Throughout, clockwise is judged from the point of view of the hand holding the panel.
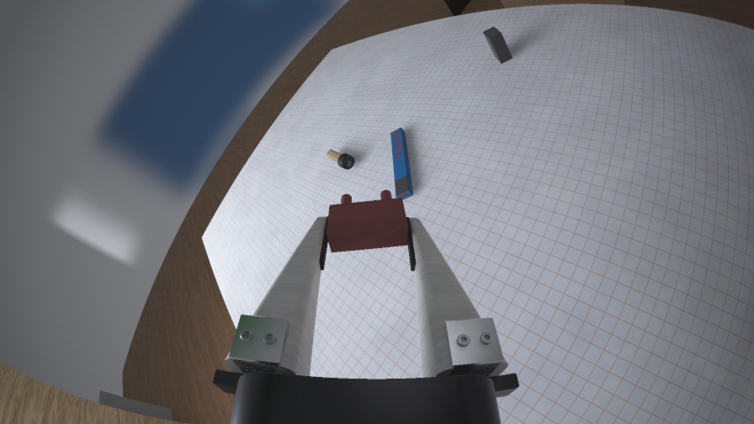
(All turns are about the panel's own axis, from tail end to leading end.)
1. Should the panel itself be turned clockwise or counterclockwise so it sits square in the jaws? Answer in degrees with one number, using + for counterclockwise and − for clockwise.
-6
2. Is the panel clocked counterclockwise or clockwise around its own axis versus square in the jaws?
counterclockwise
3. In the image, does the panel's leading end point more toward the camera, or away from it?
away
